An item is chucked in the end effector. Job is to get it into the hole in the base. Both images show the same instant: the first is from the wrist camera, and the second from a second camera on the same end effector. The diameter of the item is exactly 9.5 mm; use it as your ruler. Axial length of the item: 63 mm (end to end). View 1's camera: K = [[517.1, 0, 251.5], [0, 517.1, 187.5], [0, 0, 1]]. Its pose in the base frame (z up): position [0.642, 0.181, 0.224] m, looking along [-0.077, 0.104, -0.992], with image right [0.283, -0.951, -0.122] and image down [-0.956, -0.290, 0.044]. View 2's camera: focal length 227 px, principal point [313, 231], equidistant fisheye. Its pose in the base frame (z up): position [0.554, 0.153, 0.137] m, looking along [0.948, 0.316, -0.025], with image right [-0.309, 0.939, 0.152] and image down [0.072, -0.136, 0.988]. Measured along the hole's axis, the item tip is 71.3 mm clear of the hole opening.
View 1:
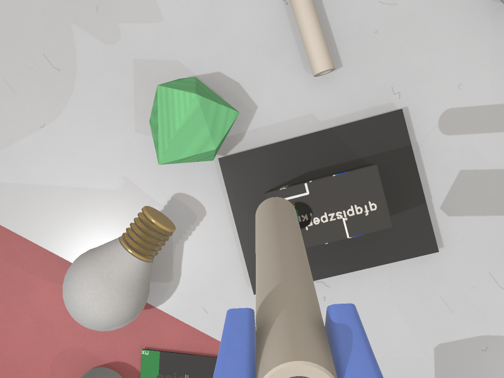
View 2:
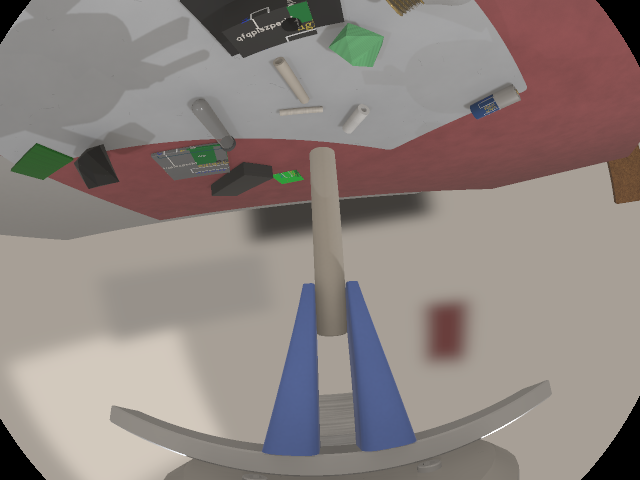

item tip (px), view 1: [276, 216]
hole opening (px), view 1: [299, 215]
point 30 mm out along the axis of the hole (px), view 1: [296, 224]
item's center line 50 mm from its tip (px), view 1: [290, 335]
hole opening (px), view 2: [291, 25]
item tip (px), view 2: [322, 154]
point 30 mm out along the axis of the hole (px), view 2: [299, 63]
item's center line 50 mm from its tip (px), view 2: [330, 292]
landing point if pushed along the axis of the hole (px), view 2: [298, 33]
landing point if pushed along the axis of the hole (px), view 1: [290, 197]
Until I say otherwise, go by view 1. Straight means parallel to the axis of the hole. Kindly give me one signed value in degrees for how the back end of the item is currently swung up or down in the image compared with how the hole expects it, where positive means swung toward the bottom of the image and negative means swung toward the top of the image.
+13°
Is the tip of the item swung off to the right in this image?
No.
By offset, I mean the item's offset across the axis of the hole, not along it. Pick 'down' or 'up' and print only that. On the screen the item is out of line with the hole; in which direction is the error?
up
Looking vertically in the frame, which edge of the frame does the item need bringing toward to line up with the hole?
The bottom edge
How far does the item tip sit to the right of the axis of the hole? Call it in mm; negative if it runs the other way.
-3.2
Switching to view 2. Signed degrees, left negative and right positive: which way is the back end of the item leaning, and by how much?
-5°
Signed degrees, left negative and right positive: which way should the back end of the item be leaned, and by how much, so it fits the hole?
+5°
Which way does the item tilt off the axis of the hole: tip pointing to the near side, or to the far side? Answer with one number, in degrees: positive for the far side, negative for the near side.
14
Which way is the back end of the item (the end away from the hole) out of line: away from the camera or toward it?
Toward it
